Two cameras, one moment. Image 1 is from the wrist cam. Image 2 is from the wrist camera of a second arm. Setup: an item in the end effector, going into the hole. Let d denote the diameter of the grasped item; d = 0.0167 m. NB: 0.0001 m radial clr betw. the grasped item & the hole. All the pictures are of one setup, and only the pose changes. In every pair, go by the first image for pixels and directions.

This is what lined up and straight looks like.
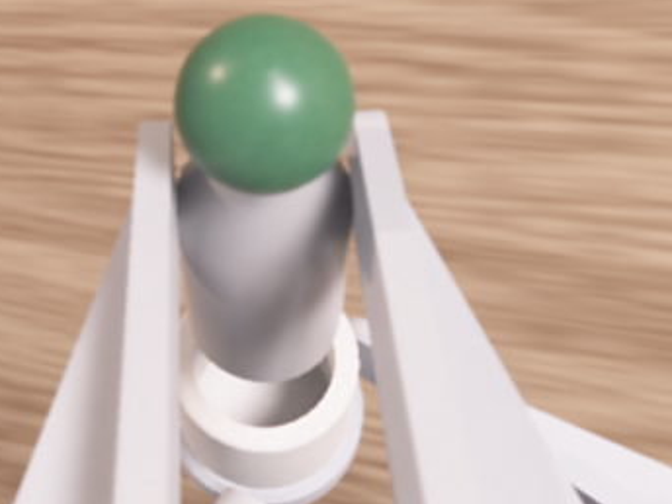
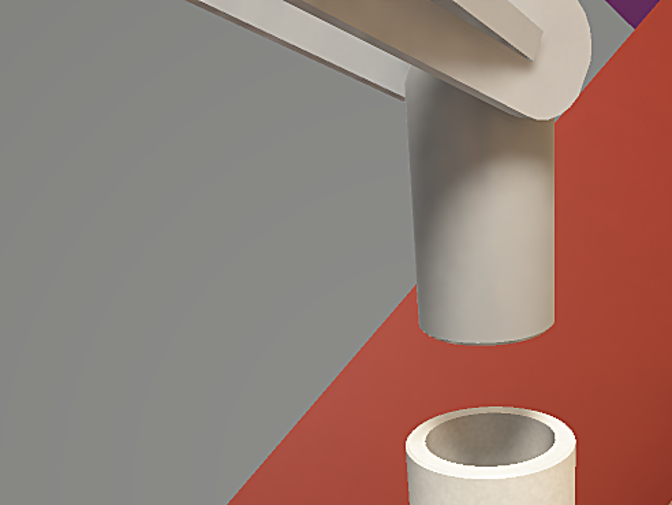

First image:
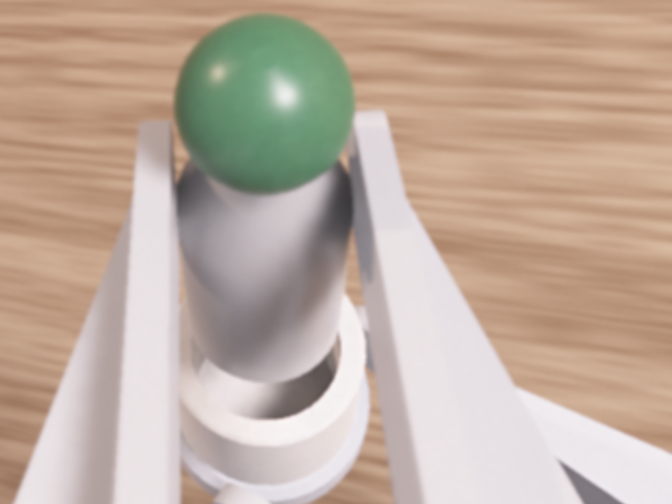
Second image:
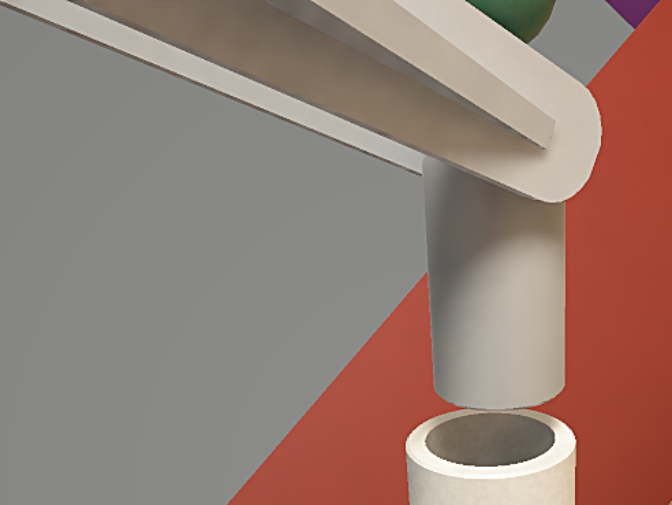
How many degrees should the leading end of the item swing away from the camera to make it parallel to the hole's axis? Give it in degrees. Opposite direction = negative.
0
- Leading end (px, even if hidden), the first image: [264, 310]
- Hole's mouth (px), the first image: [265, 347]
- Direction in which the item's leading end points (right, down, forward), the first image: [0.04, 0.50, 0.87]
